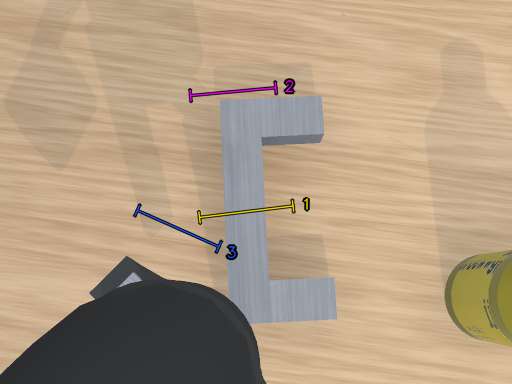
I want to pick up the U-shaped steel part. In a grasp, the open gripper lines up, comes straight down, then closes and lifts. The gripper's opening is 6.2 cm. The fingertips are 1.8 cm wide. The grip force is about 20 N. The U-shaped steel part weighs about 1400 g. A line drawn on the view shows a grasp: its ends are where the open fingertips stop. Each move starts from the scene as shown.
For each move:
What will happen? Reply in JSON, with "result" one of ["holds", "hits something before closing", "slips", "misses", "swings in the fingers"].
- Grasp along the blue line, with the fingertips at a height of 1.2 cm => {"result": "hits something before closing"}
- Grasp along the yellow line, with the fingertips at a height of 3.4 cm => {"result": "misses"}
